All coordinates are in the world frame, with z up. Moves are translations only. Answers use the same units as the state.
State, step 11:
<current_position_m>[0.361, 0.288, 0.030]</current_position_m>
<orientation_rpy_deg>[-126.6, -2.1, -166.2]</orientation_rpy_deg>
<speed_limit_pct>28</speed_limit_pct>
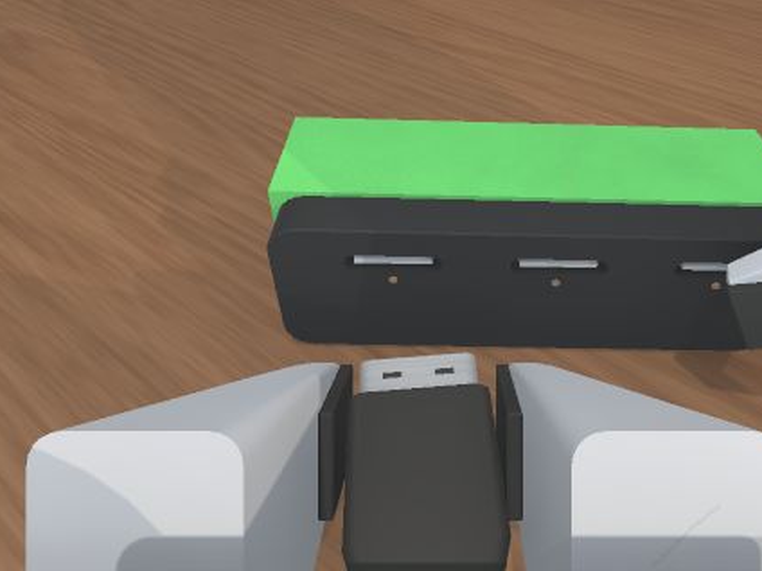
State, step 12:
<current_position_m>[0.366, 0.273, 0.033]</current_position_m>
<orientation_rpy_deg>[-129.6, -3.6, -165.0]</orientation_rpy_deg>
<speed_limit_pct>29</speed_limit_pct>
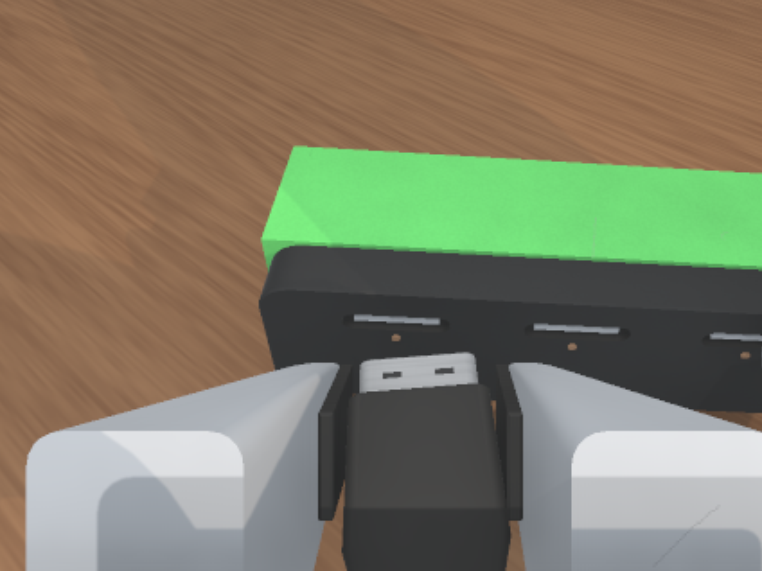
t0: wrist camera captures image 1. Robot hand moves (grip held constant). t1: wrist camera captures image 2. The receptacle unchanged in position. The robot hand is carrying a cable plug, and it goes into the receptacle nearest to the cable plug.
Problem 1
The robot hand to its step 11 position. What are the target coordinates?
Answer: [0.361, 0.288, 0.030]
